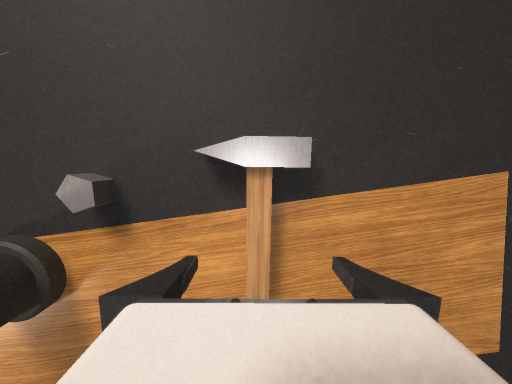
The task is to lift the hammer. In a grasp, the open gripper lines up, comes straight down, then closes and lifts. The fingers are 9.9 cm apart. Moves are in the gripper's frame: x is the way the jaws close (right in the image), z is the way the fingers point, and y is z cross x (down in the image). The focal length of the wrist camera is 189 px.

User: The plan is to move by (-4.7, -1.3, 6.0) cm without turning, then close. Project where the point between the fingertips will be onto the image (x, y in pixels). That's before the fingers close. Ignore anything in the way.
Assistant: (216, 220)

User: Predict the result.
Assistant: A finger hits the hammer on the way in.

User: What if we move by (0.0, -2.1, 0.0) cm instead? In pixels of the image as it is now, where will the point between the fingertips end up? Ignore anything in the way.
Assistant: (266, 234)

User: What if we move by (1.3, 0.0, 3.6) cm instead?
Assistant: (276, 242)

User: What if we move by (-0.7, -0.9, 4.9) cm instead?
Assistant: (254, 228)

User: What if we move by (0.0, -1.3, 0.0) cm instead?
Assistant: (265, 245)

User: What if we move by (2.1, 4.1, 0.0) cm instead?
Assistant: (291, 312)

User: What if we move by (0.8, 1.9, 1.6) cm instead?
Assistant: (273, 274)

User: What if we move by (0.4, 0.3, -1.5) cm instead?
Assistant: (272, 278)
